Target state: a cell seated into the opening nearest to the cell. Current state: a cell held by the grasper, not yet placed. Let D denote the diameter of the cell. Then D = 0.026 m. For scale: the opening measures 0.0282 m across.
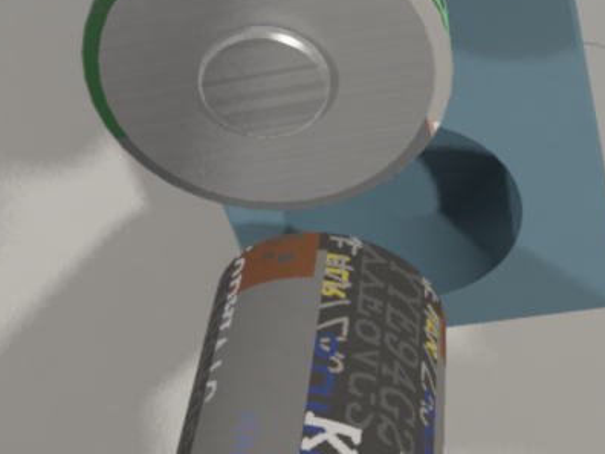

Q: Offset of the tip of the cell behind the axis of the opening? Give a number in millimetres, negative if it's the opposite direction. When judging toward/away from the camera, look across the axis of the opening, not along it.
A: 5
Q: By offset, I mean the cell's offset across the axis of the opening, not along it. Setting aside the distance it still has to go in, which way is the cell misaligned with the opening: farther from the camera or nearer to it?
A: Farther
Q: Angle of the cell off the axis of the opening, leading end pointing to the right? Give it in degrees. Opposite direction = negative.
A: 4.6
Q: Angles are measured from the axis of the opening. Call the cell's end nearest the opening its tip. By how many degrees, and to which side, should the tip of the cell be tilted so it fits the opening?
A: 4.6° to the left
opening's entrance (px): (401, 214)
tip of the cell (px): (329, 314)
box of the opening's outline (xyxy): [284, 122, 522, 298]
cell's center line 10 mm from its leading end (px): (319, 393)
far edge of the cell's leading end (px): (331, 391)
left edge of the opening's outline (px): (283, 212)
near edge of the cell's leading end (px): (327, 230)
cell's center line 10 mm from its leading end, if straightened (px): (326, 393)
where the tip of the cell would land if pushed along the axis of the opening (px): (331, 241)
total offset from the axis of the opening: 10 mm
